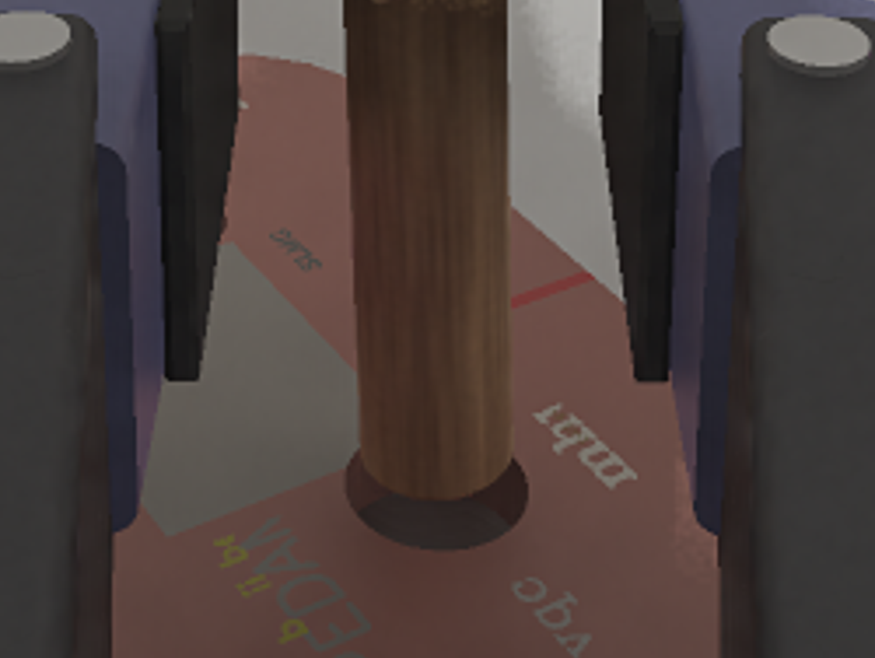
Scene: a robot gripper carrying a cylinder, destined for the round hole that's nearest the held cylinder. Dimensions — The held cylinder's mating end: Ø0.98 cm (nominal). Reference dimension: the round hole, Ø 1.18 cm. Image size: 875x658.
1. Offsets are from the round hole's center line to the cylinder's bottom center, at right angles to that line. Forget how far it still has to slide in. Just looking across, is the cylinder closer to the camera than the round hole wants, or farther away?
farther away

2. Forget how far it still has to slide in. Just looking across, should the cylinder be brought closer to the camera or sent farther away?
closer

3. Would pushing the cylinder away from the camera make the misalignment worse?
Yes

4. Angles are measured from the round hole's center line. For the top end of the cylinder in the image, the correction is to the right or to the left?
right

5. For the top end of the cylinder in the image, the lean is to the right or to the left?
left
